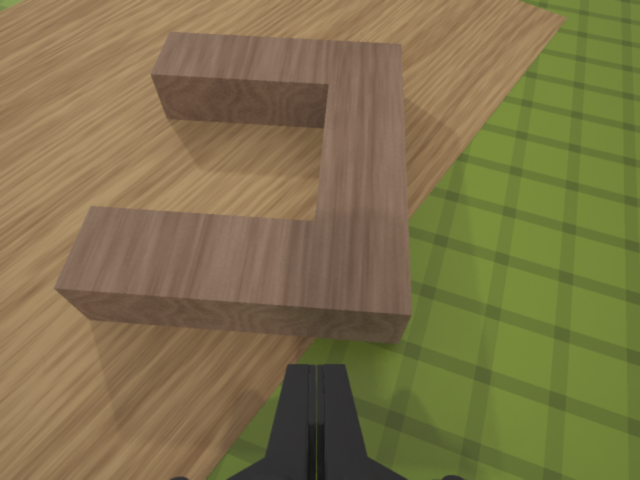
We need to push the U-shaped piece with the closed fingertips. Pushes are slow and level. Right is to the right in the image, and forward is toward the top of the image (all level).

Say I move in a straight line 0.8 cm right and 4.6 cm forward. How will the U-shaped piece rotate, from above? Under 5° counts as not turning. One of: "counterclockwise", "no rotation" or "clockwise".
counterclockwise

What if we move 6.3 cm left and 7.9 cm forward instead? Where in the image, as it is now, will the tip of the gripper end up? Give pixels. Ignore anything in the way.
[141, 163]
